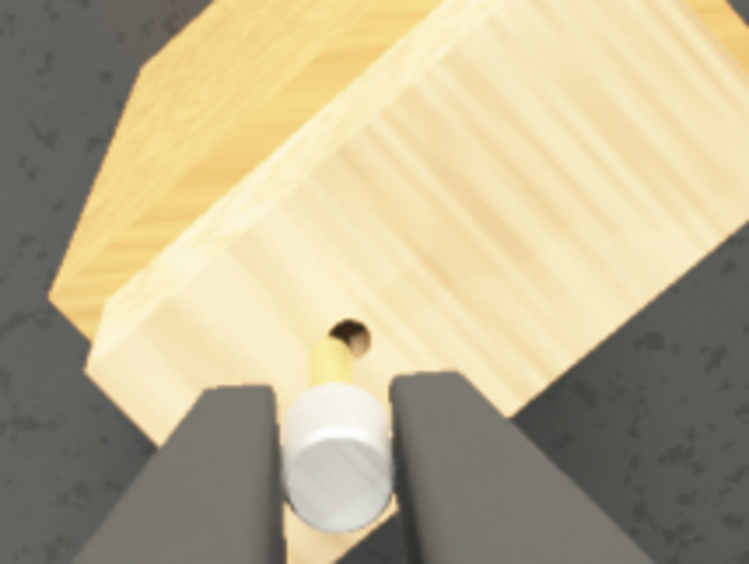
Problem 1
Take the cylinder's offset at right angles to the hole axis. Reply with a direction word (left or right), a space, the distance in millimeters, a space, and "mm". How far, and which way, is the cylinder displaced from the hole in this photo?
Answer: left 1.9 mm
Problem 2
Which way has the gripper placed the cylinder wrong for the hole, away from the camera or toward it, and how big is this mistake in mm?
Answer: Away from the camera, 1.6 mm.
